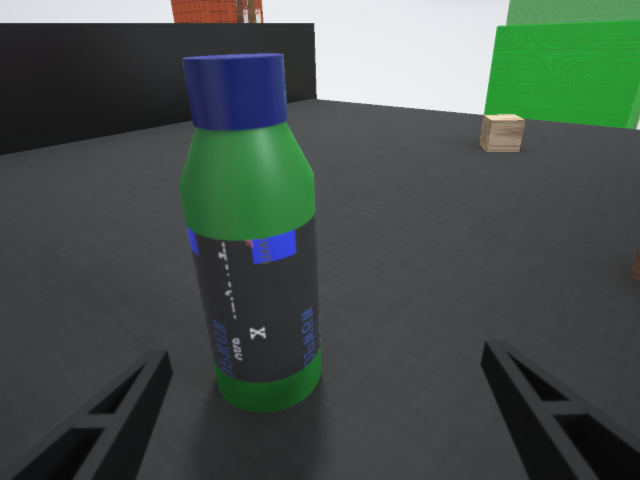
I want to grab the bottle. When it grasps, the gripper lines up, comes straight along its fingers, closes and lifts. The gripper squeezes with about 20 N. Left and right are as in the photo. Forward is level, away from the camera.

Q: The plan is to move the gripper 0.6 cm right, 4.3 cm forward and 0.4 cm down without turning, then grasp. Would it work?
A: No

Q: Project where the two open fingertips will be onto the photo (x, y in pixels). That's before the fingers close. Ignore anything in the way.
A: (230, 279) and (452, 273)

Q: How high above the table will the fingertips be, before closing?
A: 4.8 cm

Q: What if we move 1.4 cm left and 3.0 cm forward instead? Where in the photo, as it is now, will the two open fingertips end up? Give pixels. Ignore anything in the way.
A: (158, 293) and (403, 285)

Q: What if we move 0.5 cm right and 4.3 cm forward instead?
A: (225, 270) and (450, 263)
